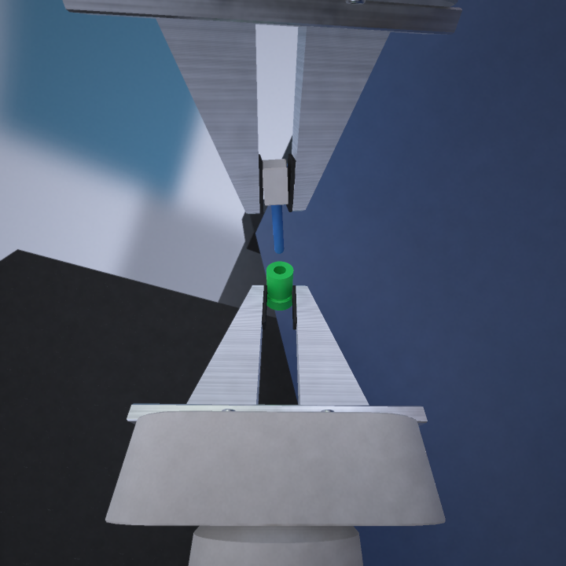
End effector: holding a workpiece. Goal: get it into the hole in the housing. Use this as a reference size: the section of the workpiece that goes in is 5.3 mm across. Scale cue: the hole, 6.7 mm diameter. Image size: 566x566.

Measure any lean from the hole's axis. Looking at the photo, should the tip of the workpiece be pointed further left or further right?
It should be pointed further left.
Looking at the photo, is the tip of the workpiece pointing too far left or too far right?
It's pointing too far right.
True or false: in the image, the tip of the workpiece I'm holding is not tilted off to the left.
True
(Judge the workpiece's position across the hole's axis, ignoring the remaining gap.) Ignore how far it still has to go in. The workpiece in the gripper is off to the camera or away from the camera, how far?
Away from the camera, 10.1 mm.
